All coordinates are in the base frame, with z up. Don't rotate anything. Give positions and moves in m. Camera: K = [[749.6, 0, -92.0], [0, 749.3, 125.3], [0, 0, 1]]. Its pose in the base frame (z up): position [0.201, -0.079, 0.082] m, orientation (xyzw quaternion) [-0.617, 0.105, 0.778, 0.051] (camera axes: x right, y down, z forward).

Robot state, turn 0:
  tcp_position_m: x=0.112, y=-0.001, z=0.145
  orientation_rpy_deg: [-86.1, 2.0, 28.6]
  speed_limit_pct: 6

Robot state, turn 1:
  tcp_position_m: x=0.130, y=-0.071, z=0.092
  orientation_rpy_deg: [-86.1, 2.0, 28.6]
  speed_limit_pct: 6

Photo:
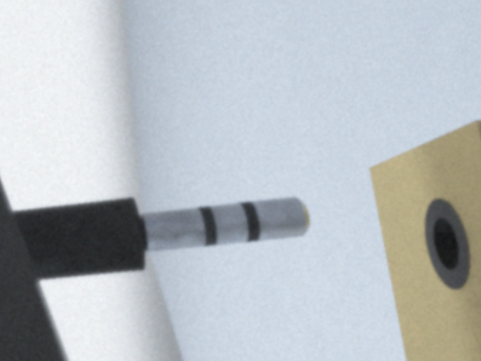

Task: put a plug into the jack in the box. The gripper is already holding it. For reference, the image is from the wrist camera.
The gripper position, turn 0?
x=0.112, y=-0.001, z=0.145
